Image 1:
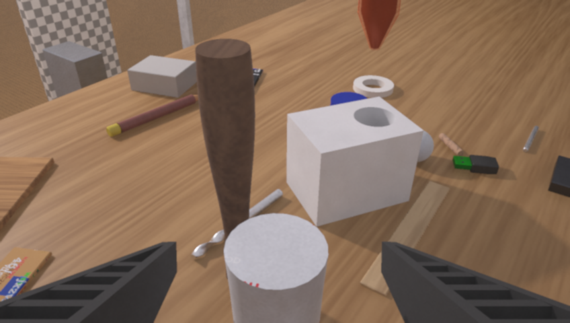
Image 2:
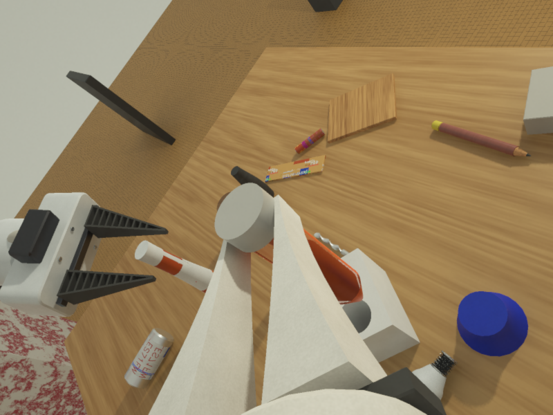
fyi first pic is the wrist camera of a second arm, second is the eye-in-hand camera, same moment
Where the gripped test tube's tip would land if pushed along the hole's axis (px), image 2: (382,312)
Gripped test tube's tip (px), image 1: (374,48)
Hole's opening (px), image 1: (374,116)
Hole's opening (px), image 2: (354,316)
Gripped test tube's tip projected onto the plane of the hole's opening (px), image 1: (368,101)
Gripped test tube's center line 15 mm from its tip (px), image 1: (377,25)
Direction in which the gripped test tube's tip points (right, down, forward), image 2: [0.60, 0.48, 0.64]
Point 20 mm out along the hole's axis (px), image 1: (378,89)
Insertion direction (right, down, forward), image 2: [0.60, 0.46, 0.66]
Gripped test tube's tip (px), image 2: (359,297)

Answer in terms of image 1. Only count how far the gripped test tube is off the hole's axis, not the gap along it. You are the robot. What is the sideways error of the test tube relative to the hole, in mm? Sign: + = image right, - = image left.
-5.5 mm

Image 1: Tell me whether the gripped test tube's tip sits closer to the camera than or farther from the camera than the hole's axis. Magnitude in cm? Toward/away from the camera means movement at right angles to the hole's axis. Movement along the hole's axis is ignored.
2.20 cm farther

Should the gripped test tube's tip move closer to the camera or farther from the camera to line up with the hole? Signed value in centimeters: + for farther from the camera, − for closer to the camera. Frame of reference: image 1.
-2.20
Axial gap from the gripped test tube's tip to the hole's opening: 3.86 cm
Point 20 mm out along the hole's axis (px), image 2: (342,308)
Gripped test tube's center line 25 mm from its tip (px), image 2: (341,284)

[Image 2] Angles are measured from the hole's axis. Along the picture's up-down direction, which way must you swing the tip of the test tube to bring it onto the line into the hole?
Upward
